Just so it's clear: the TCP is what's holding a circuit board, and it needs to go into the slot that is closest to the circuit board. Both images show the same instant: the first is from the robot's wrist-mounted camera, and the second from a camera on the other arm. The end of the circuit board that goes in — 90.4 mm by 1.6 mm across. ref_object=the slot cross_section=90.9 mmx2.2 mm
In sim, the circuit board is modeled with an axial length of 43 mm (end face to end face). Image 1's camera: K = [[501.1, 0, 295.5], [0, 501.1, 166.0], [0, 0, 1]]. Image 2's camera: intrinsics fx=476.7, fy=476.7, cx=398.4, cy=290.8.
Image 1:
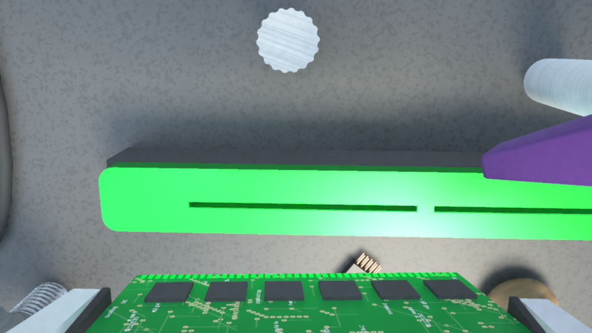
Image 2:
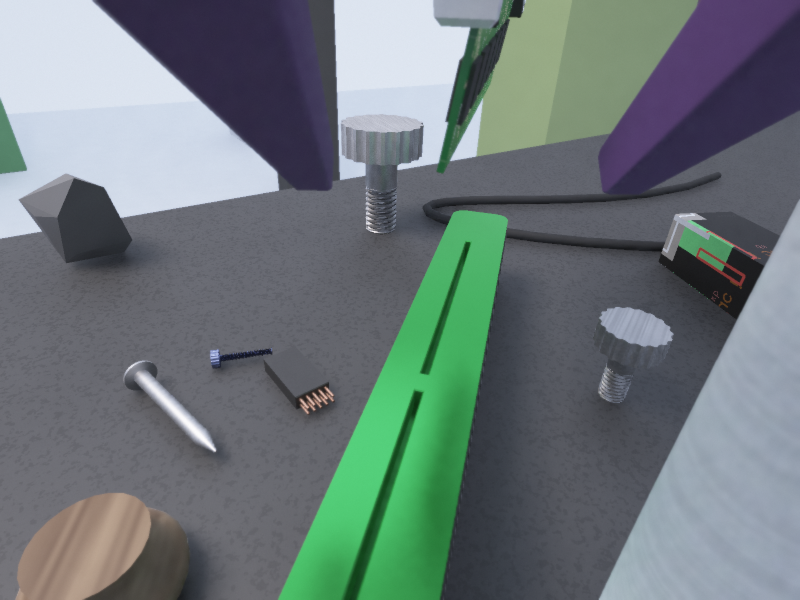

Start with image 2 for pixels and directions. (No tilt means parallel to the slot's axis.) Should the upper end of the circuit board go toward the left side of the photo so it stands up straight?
Yes
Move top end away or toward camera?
away
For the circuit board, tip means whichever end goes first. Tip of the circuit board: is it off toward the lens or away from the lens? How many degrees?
Away from the lens, 6°
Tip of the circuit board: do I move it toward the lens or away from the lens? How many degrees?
Toward the lens, 6°
